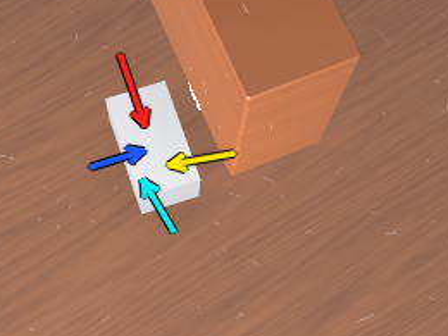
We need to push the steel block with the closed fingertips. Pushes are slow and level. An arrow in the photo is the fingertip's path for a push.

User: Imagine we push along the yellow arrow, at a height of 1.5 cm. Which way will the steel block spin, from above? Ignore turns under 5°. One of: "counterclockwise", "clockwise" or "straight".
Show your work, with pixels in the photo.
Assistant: The push goes from (233, 153) to (169, 164).
In the photo, it goes mostly left.
The center of mass is at (153, 148).
The push's line passes below the center of mass.
Pushing left, below the center of mass, turns it clockwise.
Answer: clockwise
